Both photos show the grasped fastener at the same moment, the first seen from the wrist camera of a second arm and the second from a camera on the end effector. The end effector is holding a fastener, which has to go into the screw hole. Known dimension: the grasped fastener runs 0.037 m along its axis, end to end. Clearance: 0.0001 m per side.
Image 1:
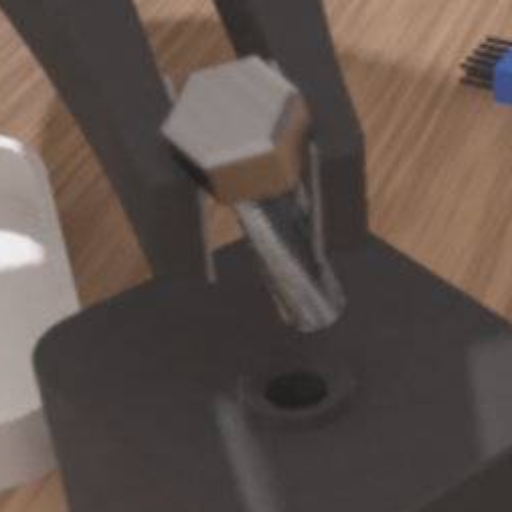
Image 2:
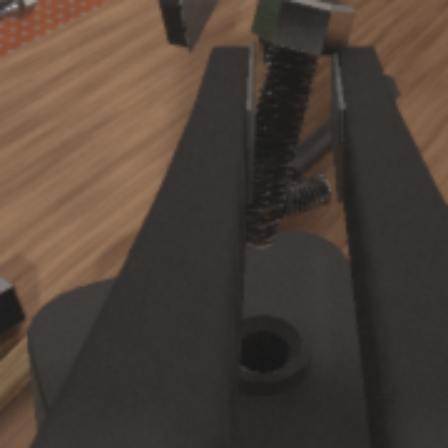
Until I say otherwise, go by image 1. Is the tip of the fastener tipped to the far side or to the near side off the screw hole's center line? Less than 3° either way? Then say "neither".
Far side

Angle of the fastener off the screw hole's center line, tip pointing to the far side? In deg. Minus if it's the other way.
+21

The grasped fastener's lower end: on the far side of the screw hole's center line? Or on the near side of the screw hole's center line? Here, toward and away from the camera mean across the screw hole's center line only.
Near side

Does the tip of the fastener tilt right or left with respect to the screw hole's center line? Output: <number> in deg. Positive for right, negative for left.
+10

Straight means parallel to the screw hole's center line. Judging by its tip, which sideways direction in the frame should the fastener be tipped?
Left

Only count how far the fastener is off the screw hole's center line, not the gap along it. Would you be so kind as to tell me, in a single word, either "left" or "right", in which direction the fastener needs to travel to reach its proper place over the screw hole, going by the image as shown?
left

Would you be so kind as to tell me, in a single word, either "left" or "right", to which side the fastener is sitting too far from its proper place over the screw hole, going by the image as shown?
right
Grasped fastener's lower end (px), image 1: [313, 304]
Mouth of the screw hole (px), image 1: [295, 381]
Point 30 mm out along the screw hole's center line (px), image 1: [273, 181]
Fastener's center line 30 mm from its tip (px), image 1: [247, 152]
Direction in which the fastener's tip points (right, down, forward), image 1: [0.10, 0.46, 0.88]
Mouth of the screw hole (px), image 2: [262, 343]
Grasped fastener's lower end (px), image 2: [248, 238]
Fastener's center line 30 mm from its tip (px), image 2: [297, 44]
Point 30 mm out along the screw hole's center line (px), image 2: [263, 174]
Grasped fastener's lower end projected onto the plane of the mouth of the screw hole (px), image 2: [248, 318]
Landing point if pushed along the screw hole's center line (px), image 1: [322, 401]

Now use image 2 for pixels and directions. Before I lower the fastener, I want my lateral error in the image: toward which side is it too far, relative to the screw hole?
The left.
